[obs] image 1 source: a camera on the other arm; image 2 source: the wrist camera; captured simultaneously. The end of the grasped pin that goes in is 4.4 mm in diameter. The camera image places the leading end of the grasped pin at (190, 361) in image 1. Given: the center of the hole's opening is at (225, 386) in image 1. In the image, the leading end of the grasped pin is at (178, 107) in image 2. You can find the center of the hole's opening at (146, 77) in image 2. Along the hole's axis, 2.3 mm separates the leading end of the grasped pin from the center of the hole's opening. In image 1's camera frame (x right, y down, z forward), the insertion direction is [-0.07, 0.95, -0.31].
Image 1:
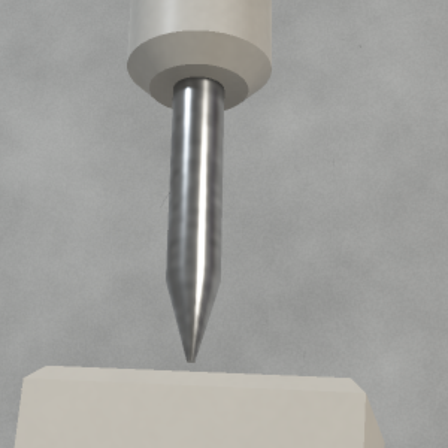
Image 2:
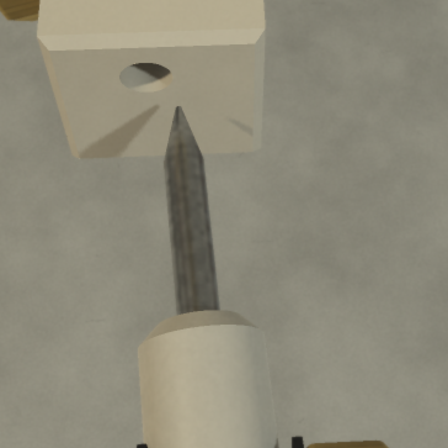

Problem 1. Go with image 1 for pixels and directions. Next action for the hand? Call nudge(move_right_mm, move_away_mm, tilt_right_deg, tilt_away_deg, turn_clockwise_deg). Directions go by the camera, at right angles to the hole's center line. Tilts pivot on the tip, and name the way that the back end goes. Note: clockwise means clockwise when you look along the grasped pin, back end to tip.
nudge(2.8, -3.4, 3, -6, 0)
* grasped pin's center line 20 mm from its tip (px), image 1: (197, 134)
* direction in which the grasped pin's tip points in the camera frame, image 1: [-0.01, 0.91, -0.40]
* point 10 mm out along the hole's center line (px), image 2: (145, 156)
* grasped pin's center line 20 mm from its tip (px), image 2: (195, 280)
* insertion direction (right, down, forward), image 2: [-0.06, -0.83, 0.56]
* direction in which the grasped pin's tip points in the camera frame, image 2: [-0.13, -0.87, 0.48]
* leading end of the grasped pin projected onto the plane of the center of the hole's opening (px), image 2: (178, 90)
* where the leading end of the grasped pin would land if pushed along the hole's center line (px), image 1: (188, 391)

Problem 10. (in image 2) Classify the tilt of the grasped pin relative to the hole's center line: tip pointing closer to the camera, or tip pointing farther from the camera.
closer

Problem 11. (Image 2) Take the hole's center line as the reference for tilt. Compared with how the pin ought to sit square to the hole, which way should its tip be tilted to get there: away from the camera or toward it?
Away from the camera

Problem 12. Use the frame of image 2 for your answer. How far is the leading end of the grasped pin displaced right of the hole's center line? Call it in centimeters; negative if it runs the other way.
0.4

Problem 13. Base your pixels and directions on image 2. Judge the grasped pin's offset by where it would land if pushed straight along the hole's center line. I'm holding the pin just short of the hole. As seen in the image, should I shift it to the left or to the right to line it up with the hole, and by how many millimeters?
To the left, 4 mm
